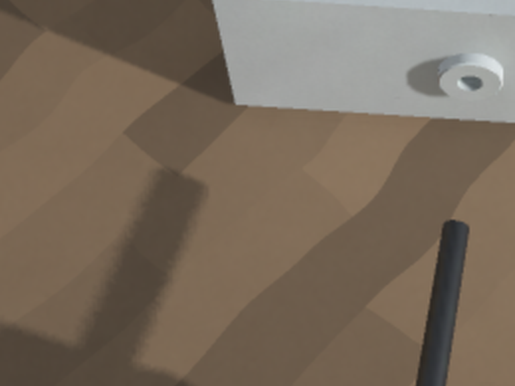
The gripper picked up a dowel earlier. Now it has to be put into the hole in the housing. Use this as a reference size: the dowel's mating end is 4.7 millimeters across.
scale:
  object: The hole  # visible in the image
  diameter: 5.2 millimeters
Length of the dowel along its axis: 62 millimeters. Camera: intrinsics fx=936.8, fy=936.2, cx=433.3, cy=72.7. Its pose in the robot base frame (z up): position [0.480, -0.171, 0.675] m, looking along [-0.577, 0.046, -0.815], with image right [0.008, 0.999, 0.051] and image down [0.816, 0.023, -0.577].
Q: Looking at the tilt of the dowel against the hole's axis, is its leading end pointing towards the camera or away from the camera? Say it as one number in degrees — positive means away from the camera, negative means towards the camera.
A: +2.0

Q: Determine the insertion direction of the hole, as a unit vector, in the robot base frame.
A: [-1.00, 0.05, 0.00]

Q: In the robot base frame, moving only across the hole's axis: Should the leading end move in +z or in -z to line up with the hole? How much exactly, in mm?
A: -z, 7.5 mm

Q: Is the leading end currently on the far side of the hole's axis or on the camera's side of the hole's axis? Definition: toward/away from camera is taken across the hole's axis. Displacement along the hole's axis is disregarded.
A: Camera's side

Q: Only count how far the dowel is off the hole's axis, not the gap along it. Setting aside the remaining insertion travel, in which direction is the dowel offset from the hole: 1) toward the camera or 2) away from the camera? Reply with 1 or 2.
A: 1

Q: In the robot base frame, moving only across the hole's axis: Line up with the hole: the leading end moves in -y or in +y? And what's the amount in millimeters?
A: +y, 2.3 mm

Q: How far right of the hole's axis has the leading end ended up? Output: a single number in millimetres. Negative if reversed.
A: -1.8

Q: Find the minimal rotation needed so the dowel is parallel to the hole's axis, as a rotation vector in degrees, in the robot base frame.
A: [0, 2, 7]

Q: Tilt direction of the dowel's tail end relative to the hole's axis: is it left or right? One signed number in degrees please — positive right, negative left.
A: -6.4

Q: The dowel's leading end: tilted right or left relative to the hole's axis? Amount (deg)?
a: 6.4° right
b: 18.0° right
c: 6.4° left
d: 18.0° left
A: a
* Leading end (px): (456, 226)
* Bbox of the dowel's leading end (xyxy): [442, 220, 469, 233]
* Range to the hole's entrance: 19.0 cm
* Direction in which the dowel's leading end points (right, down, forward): [0.16, -0.79, 0.60]
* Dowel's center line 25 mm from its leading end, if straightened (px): (451, 370)
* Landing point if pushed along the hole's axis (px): (461, 60)
